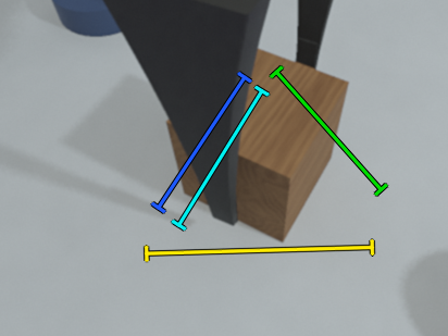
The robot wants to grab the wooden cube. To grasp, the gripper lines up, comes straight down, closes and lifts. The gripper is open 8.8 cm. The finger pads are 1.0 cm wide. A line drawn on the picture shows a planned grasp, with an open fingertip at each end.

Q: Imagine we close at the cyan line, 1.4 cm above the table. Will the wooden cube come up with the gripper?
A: Yes.
